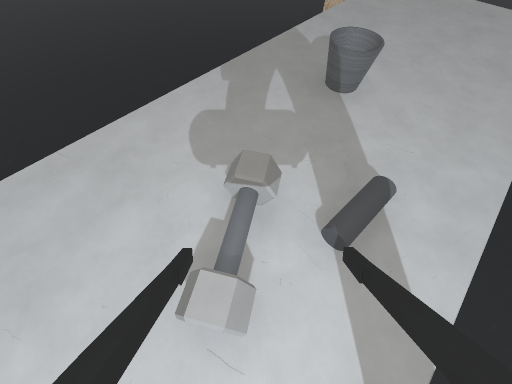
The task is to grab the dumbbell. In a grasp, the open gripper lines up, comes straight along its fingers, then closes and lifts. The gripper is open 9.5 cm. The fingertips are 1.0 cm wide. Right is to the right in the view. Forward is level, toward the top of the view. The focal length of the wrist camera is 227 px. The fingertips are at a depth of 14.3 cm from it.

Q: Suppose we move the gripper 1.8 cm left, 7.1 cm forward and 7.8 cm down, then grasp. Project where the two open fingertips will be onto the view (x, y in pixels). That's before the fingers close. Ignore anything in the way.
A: (201, 211) and (289, 210)

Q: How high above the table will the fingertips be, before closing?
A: 4.0 cm

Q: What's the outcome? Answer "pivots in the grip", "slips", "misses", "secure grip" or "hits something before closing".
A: slips
